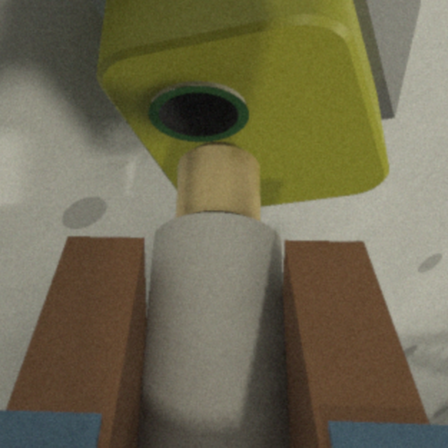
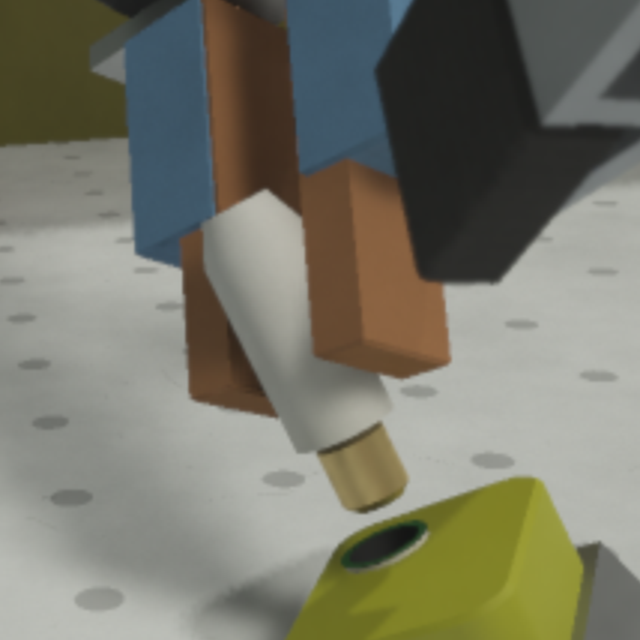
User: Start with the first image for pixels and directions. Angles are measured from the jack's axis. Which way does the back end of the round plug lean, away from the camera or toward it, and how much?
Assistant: Toward the camera, 2 degrees.

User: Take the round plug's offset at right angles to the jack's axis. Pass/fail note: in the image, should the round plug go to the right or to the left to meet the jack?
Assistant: To the left
